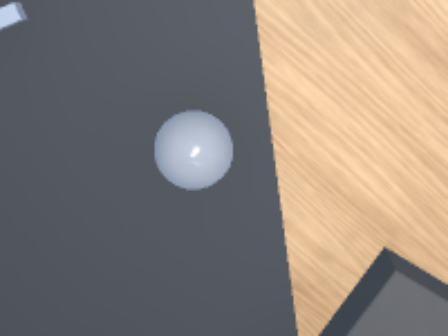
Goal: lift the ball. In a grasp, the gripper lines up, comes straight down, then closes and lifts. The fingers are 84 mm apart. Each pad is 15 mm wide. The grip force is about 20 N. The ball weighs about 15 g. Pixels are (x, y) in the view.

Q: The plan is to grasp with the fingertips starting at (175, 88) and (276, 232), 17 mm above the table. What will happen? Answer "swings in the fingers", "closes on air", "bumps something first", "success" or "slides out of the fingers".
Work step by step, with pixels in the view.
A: Way in: clear.
The fingers overlap it by 19 mm from their tips.
Width at the pads: 34 mm
Once gripped, the pads press on it about 20° from head-on.
Weight: about 15 g
Center of mass: (193, 150), 10 mm horizontally from the middle of where it's gripped
The pads can hold that.
Answer: success
